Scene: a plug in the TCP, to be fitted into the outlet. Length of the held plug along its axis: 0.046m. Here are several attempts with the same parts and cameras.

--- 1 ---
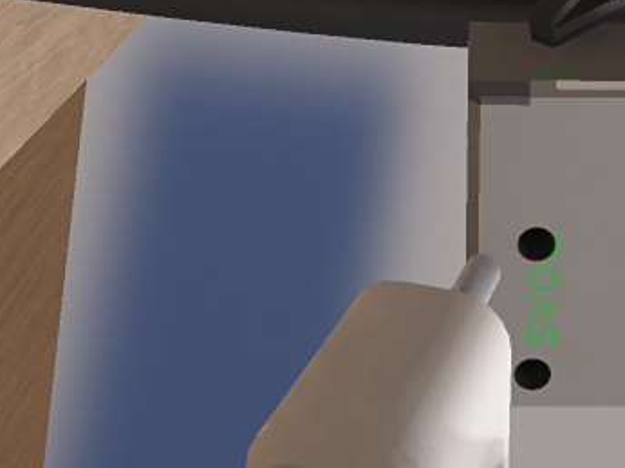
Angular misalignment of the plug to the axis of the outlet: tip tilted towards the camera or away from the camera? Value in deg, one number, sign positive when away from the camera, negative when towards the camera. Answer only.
3

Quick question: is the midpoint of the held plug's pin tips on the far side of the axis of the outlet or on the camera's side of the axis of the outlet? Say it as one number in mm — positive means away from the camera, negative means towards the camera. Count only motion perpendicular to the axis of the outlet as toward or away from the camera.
1

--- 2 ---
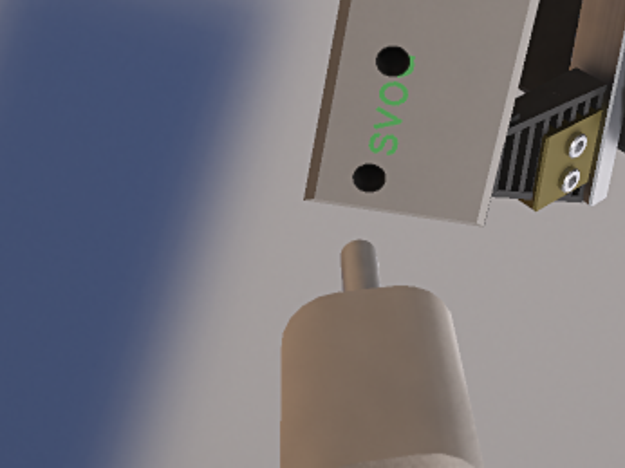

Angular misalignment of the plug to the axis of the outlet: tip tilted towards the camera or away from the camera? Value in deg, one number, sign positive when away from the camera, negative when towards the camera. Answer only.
1

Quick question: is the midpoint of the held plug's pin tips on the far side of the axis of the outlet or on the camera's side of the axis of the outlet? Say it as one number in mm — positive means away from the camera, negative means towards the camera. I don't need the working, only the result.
13

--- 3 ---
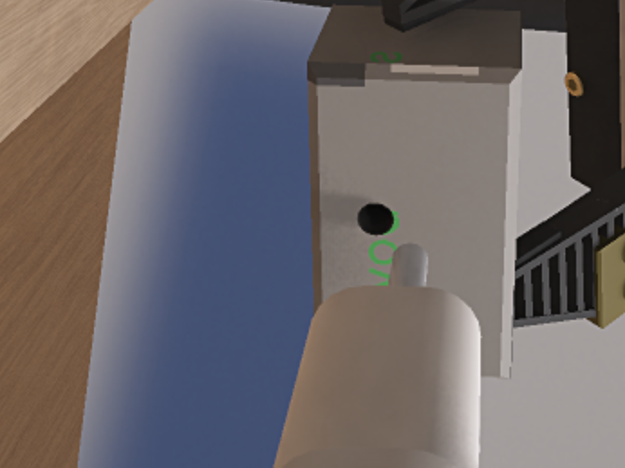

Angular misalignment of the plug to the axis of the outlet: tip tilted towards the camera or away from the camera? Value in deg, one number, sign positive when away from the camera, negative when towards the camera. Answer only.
1

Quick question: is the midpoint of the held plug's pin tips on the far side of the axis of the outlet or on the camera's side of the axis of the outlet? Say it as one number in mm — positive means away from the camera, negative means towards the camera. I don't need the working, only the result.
-2

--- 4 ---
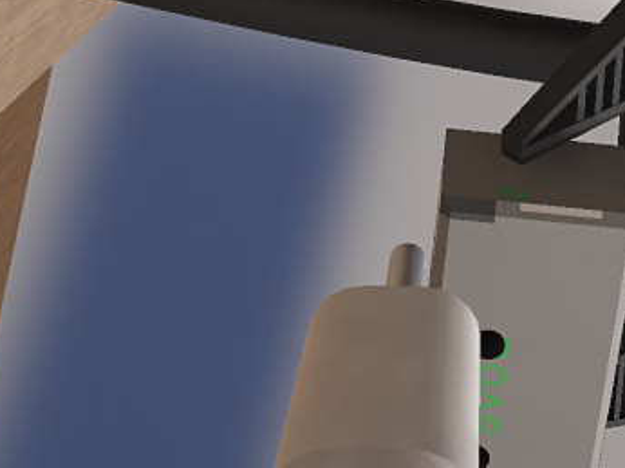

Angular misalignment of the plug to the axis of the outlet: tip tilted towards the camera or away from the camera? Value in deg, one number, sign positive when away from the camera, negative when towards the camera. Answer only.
0

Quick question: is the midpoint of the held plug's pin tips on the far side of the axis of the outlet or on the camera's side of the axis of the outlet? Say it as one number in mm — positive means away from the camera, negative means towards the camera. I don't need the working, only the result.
-21

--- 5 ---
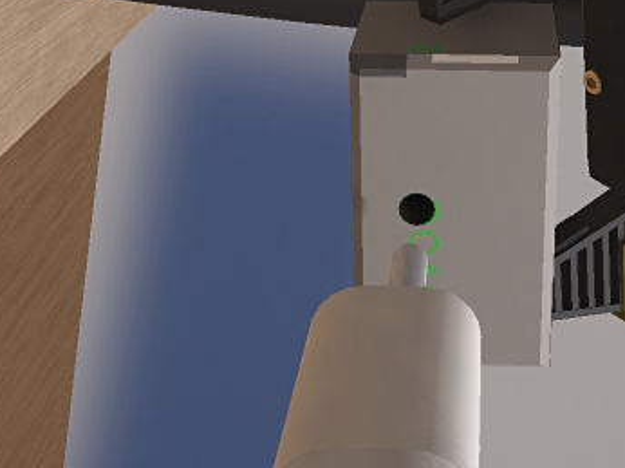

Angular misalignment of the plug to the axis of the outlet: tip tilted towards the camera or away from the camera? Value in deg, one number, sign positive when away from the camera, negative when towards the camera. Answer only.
0

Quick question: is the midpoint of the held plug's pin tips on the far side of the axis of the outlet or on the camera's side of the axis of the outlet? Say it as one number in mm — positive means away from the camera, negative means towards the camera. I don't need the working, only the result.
0

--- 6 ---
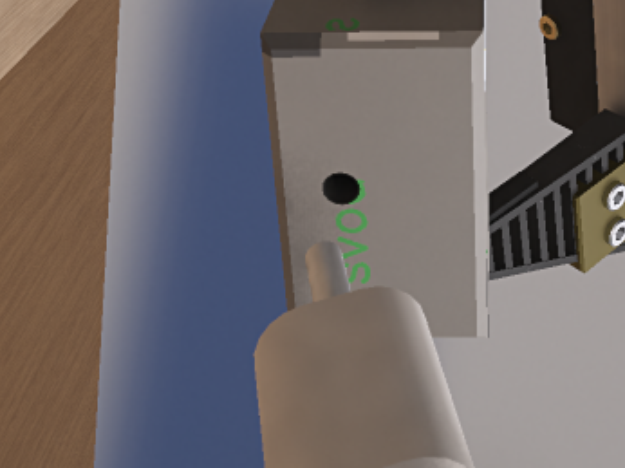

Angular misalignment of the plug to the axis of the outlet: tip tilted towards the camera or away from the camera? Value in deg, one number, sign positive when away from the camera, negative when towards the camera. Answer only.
5

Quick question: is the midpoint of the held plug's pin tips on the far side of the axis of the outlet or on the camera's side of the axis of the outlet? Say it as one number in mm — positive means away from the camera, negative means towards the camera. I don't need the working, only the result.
3
